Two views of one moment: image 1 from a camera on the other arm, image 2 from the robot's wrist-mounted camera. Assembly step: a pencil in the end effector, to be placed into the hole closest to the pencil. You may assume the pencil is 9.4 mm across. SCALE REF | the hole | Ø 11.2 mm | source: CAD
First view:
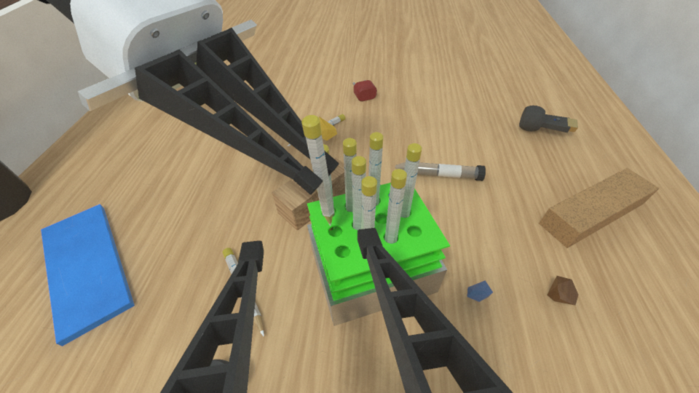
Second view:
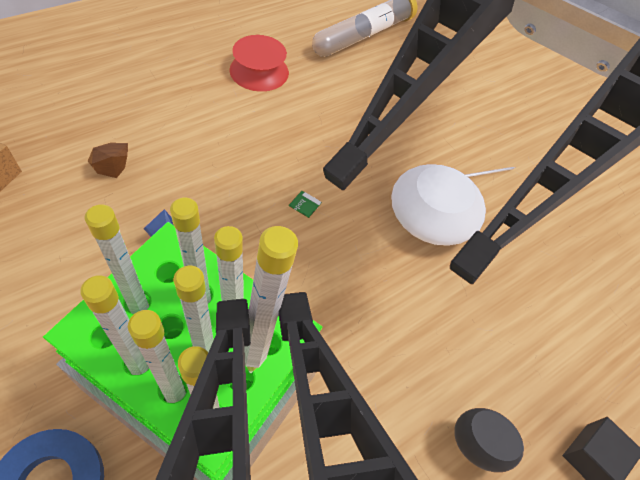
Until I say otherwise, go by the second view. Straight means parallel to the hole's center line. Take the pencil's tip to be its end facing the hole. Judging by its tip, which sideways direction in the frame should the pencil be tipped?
Right
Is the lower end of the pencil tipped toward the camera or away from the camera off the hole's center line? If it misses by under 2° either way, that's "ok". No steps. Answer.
ok
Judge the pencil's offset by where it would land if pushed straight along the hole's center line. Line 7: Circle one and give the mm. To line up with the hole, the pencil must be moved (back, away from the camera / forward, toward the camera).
Back, away from the camera, 1 mm
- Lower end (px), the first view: (330,225)
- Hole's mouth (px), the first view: (335,230)
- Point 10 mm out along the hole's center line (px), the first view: (334,222)
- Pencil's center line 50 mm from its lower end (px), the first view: (322,182)
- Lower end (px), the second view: (250,371)
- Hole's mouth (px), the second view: (240,378)
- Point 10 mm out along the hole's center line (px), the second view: (240,370)
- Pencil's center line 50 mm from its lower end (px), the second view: (261,322)
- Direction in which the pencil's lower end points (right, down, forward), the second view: [-0.18, 0.54, 0.82]
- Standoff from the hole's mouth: 11 mm
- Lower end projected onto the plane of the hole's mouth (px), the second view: (250,379)
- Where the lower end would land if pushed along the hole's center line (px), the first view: (331,233)
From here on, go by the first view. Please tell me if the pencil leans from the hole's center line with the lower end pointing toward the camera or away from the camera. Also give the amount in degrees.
Away, 3.2°
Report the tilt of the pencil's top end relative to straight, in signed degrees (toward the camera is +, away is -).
+3.2°
